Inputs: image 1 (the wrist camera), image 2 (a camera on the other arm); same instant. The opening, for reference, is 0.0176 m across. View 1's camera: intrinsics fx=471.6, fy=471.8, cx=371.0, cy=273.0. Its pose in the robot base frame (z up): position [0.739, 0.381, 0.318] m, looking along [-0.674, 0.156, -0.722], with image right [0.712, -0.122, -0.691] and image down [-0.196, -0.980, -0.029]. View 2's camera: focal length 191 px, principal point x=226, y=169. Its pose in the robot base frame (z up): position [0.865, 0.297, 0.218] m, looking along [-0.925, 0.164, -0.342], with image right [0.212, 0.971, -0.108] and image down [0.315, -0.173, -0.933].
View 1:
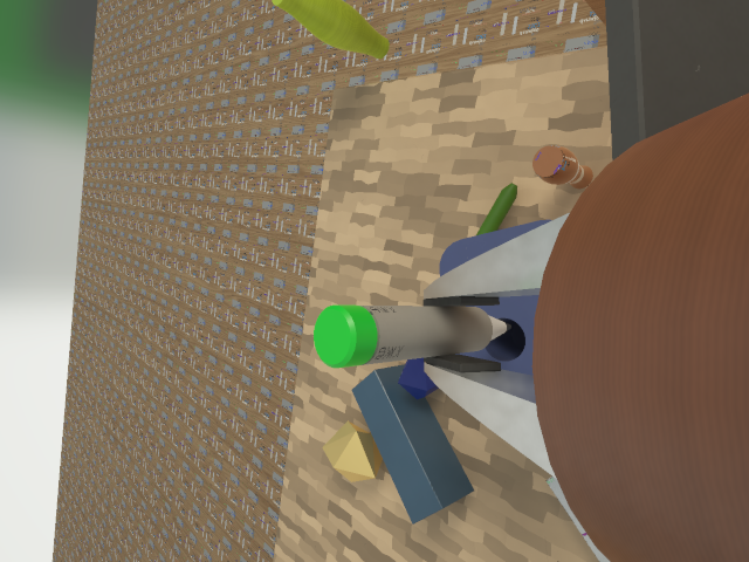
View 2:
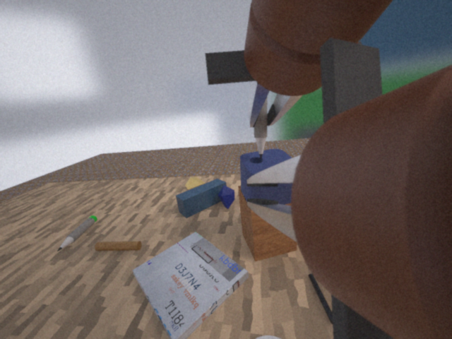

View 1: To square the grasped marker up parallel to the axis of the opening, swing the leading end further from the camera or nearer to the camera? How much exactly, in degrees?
10° further

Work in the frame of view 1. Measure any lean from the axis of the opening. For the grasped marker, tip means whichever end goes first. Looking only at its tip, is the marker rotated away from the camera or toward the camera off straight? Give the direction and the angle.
Toward the camera, 10°

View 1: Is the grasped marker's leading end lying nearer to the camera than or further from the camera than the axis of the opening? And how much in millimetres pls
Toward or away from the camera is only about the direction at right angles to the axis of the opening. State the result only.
4 mm nearer

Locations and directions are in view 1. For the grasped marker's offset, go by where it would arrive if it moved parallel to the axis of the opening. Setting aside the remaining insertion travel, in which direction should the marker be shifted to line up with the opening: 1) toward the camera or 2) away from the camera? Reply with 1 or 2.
2
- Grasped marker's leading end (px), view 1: x=509, y=326
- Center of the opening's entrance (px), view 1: x=503, y=339
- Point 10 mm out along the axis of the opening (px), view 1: x=495, y=340
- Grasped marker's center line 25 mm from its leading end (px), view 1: x=477, y=328
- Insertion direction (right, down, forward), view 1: [0.54, 0.07, 0.84]
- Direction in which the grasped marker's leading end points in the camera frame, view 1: [0.68, 0.06, 0.73]
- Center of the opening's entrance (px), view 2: x=256, y=160
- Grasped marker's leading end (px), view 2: x=261, y=158
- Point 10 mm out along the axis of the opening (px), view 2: x=256, y=153
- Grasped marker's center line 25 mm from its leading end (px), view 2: x=260, y=139
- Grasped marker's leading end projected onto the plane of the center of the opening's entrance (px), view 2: x=261, y=161
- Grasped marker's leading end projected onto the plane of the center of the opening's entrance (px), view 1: x=512, y=326

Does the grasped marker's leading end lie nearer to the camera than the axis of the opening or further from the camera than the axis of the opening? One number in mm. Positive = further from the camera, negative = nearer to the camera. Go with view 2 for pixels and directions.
-2

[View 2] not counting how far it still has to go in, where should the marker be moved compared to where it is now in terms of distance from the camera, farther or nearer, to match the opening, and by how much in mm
farther, 2 mm
